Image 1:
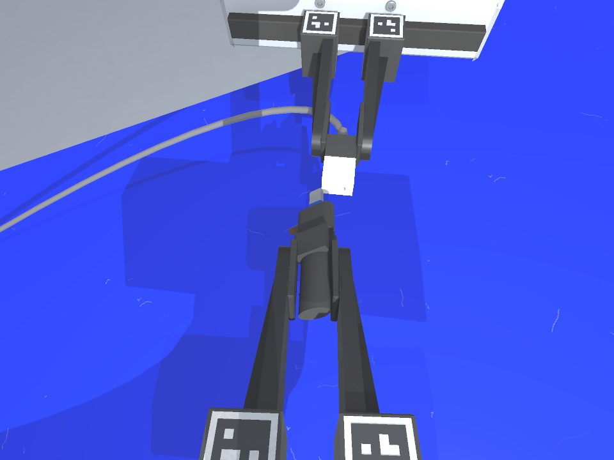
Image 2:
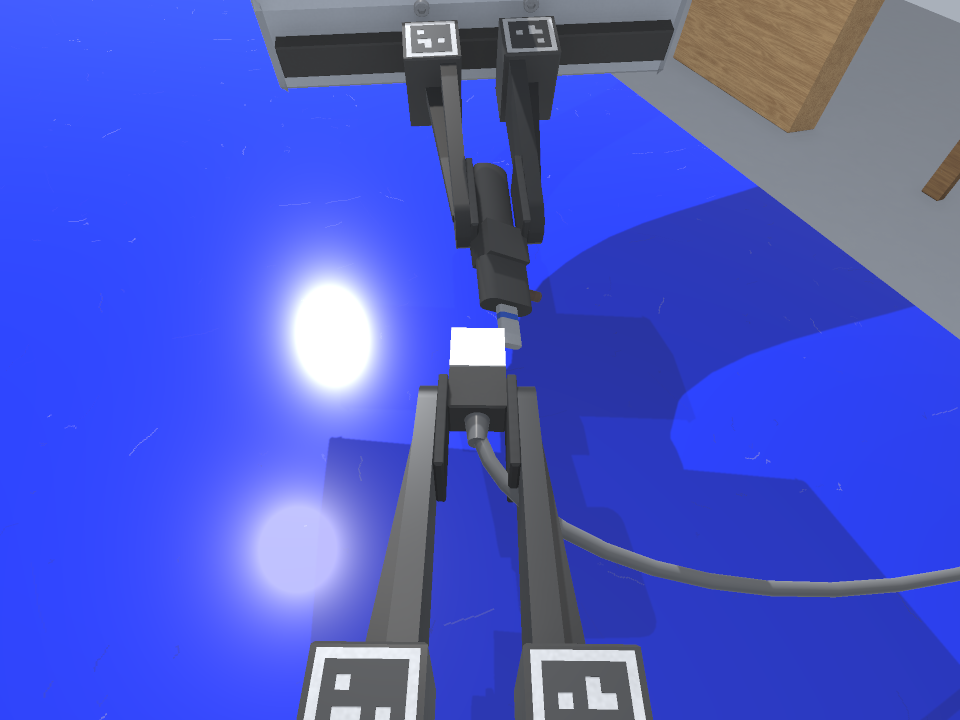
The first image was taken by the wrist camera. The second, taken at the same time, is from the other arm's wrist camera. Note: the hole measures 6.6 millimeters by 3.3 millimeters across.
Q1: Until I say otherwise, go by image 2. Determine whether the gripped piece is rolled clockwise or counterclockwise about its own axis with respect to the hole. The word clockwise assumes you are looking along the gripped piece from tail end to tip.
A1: counterclockwise

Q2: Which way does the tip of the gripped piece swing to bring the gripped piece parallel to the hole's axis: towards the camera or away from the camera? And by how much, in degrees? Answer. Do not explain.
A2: 17.9° towards

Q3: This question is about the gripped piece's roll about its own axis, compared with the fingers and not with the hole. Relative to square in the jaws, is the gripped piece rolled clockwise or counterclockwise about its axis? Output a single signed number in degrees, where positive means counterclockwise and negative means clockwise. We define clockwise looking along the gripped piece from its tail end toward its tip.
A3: 31.4

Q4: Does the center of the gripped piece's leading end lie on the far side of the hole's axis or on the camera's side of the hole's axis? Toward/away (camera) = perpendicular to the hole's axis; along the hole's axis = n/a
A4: far side

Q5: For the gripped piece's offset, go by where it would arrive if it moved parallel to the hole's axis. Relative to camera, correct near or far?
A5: Near
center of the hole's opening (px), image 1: x=337, y=188
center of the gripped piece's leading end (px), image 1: x=316, y=191
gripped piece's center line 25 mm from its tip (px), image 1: x=315, y=237
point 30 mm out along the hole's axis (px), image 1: x=330, y=257
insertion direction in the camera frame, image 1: [0.12, -0.90, 0.41]
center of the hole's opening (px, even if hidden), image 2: x=477, y=341
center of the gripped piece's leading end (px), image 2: x=511, y=346
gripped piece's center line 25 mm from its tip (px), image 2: x=501, y=262
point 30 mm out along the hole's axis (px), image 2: x=478, y=265
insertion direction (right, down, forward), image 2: [-0.01, 0.74, -0.68]
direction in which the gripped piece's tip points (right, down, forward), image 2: [0.08, 0.90, -0.42]
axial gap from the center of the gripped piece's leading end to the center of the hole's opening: 1 mm
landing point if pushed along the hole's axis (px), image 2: x=511, y=349
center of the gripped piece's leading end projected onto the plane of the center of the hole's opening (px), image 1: x=316, y=190

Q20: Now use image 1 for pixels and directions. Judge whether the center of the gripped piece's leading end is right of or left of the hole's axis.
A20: left

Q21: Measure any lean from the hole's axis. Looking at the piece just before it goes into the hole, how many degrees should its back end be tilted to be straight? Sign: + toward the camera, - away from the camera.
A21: -17.9°

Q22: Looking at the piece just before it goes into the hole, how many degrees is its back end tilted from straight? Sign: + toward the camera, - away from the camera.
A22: +17.9°
